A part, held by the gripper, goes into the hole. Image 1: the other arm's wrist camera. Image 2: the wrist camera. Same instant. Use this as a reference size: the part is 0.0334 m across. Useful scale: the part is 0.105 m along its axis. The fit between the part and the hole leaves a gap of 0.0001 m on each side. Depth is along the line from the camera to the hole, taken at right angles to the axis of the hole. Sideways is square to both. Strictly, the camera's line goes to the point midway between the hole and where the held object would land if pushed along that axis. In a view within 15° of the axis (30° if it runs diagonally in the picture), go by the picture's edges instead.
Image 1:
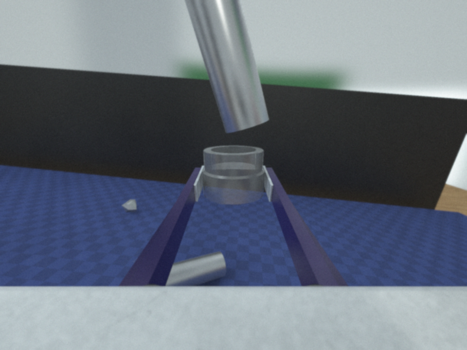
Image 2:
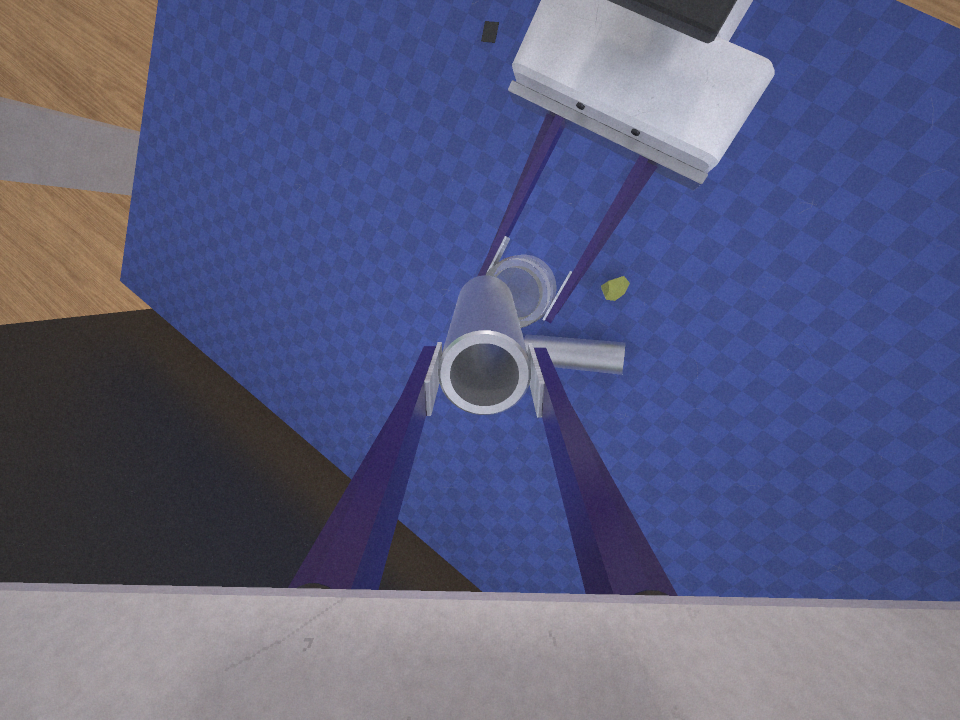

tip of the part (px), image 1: (246, 125)
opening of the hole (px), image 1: (233, 149)
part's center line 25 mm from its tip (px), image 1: (237, 91)
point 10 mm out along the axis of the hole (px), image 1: (233, 135)
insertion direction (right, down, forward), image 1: [0.00, 0.96, 0.28]
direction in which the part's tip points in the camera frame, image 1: [0.29, 0.90, 0.31]
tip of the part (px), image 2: (485, 303)
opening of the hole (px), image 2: (512, 294)
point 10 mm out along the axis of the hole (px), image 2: (509, 297)
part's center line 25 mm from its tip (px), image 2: (485, 314)
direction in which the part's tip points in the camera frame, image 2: [0.02, -0.38, 0.92]
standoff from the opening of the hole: 16 mm
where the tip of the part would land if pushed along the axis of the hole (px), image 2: (492, 299)
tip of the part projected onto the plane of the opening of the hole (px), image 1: (246, 147)

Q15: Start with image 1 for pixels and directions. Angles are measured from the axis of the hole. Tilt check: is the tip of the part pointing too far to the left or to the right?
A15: right

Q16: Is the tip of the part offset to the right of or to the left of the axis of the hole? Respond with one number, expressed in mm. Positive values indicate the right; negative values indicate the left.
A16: 10

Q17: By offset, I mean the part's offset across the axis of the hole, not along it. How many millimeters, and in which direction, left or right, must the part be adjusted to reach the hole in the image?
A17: 10 mm, left

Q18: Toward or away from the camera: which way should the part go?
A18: Toward the camera

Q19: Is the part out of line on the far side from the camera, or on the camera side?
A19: On the far side from the camera, 9 mm.

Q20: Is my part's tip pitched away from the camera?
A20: Yes.

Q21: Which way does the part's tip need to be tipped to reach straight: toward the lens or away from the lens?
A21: Toward the lens, by 3°.
